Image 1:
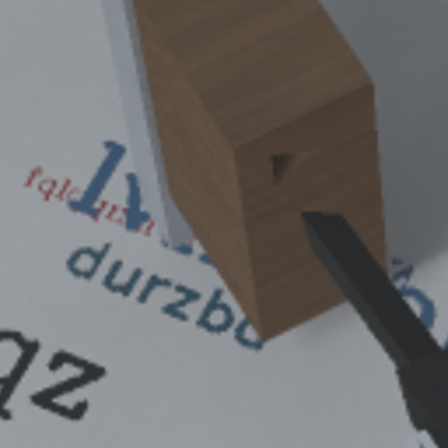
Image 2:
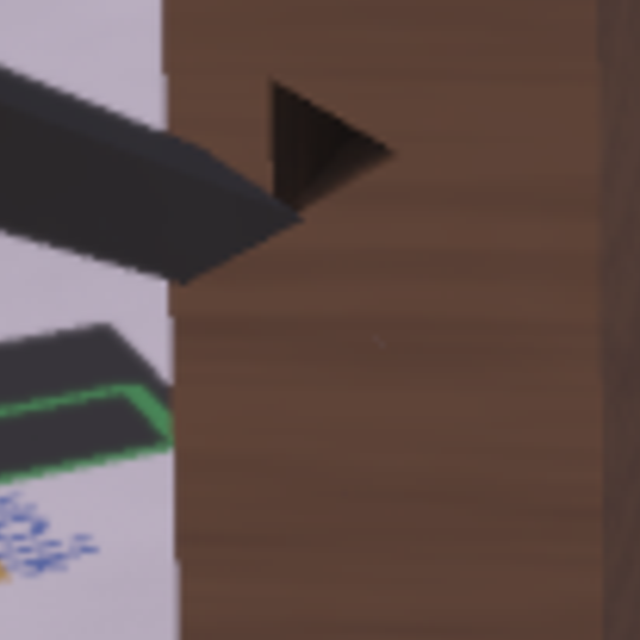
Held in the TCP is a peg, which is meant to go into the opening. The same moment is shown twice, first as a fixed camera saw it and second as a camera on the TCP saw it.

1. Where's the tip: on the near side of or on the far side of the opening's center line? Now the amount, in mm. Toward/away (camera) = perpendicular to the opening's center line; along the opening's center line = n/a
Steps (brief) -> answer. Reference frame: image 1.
Image 1: tip at [316, 223], opening at [287, 164]
Image 2: tip at [231, 217], opening at [315, 153]
Let g be the gap along the axis, d the offset away from image 1's camera, and s the offset to the right in image 1
s ≈ -1.3 mm
In image 1 it looks 11.3 mm out along the axis: 0.86 g + 0.52 d = 11.3
In image 2 it looks -1.2 mm across the axis (right is positive): 0.83 d + 0.56 s = -1.2
Solving: g = 13.5 mm, d = -0.6 mm
So: near side, 0.6 mm
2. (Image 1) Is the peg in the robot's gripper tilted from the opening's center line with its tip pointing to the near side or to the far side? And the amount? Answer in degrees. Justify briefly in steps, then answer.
If it were straight, the peg would be seen about 60° from end-on
It's seen about 35° from end-on
Its tail end leans 60 - 35 = 25° to the near side, so its tip points to the far side
So: far side, 25°
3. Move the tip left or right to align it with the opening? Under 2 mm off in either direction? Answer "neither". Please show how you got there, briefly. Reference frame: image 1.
Tip at [316, 223], opening at [287, 164]
Gap along the axis ≈ 13.5 mm
Pushed straight in, it lands at [280, 167]
Its miss has a component of 7.4 px left
Scale that way ≈ 5.66 px/mm
Offset = 7.4 / 5.66 = 1.3 mm
So: neither
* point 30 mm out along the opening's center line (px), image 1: [369, 290]
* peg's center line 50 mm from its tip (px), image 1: [421, 366]
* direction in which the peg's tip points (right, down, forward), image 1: [-0.39, -0.60, 0.70]
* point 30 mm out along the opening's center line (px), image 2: [169, 316]
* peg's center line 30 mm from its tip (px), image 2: [25, 143]
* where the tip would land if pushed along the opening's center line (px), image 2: [293, 150]
